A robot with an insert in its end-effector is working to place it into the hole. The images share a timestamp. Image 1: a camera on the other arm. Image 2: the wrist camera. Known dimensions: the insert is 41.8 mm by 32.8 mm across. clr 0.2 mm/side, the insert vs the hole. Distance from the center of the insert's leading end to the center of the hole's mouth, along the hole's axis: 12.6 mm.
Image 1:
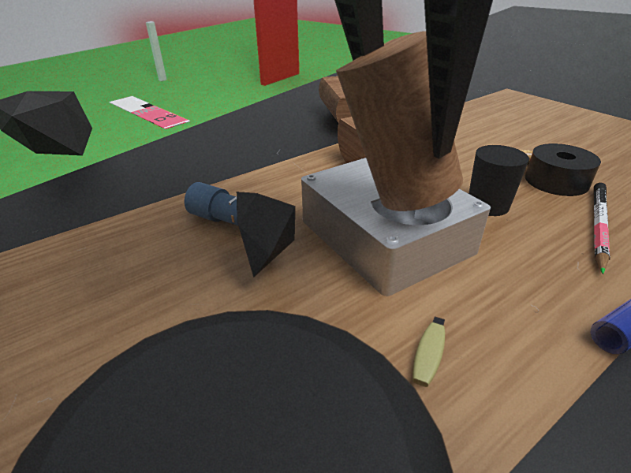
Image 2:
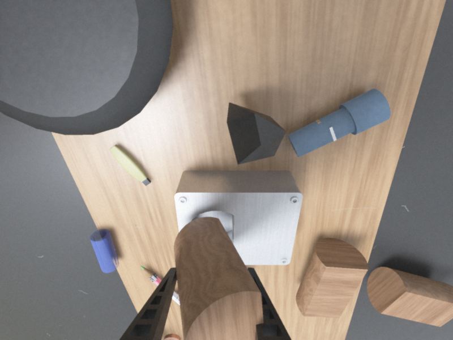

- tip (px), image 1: (420, 188)
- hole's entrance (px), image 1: (411, 202)
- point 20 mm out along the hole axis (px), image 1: (415, 169)
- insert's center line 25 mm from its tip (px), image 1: (407, 144)
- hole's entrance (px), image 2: (216, 234)
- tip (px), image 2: (205, 245)
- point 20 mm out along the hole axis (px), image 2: (215, 256)
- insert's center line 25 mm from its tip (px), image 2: (213, 268)
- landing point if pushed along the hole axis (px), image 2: (206, 231)
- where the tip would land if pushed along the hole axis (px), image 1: (417, 209)

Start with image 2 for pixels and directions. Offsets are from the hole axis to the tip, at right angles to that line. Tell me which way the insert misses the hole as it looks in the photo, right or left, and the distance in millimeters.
Left, 7.4 millimeters

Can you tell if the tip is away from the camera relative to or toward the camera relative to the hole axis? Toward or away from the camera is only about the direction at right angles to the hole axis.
toward

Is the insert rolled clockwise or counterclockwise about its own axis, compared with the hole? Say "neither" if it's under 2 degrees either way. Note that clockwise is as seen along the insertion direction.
counterclockwise

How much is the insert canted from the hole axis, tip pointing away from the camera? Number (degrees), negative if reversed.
16.4

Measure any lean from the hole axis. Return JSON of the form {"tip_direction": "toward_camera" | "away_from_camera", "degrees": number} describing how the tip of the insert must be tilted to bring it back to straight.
{"tip_direction": "toward_camera", "degrees": 16.4}

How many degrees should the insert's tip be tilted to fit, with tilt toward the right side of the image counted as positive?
14.4°

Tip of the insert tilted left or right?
Left

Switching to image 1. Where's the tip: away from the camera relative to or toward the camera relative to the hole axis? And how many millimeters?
6.6 mm toward

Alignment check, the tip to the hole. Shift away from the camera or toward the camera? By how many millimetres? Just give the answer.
6.6 mm away
